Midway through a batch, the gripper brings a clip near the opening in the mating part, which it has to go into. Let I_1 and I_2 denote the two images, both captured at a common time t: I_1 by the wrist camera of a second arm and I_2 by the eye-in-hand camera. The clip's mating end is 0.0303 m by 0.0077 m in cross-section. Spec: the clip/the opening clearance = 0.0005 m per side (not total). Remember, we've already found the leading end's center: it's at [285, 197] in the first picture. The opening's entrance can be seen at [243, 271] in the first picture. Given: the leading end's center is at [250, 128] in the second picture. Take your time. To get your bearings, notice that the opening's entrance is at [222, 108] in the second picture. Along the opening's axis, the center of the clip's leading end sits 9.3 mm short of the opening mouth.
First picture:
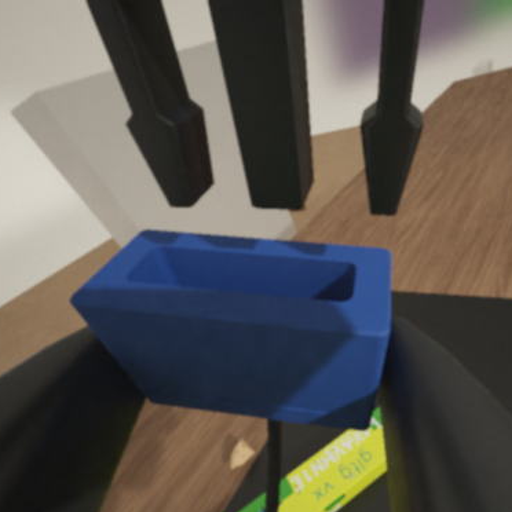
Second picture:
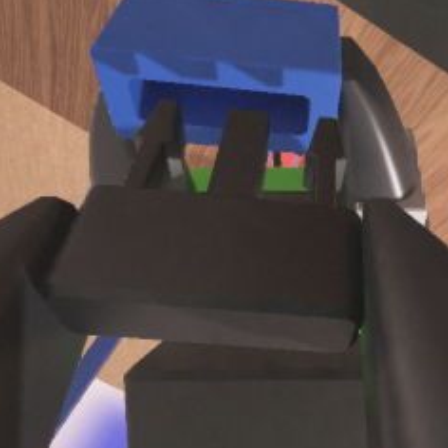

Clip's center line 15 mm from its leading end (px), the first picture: [263, 30]
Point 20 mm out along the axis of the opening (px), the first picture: [201, 96]
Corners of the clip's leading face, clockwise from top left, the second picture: [159, 98], [337, 118], [331, 155], [168, 138]
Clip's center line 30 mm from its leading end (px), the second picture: [215, 290]
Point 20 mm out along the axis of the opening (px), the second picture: [202, 189]
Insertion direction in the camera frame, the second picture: [0.00, -0.78, 0.62]
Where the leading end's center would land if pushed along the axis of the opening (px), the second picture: [256, 94]
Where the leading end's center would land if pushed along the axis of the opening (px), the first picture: [291, 260]
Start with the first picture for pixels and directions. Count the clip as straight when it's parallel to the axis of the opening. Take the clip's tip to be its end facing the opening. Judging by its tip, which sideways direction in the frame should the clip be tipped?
Left
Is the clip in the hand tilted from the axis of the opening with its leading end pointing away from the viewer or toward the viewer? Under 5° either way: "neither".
neither
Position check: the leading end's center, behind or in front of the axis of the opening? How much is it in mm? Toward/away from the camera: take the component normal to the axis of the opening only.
Behind, 1.2 mm
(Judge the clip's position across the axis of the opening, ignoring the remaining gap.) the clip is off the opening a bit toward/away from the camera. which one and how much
away, 1.2 mm
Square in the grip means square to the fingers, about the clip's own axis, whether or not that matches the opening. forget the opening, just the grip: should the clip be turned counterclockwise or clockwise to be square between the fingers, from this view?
counterclockwise
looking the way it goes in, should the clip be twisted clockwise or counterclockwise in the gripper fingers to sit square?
counterclockwise
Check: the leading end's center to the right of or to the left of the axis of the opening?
Right
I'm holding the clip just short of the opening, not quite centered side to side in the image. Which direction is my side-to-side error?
Rightward.
